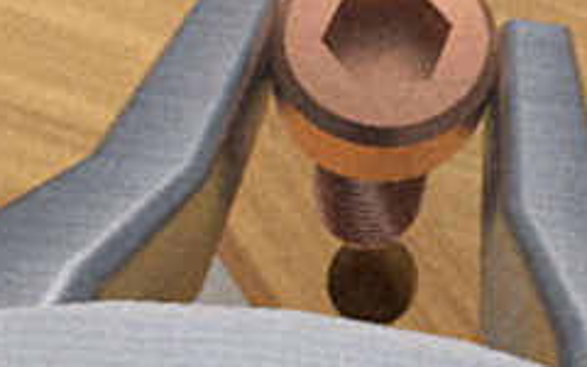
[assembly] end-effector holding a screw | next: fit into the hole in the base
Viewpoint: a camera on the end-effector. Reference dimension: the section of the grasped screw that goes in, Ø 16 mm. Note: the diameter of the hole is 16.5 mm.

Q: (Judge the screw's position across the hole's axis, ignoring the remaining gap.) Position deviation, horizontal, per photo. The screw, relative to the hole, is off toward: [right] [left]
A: Left
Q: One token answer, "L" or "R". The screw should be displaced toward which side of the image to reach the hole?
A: R
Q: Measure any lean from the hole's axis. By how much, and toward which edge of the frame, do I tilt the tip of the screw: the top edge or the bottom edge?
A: 2.8° toward the top edge
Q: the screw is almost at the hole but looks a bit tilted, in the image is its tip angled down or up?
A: its tip is angled down.
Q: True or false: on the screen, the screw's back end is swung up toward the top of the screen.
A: True
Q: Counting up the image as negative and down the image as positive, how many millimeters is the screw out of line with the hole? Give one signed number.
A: -1.9 mm
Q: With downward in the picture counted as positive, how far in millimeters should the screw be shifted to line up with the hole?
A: +1.9 mm
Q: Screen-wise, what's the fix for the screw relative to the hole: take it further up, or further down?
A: Take it further down on the screen.
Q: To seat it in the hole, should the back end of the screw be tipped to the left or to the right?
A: right
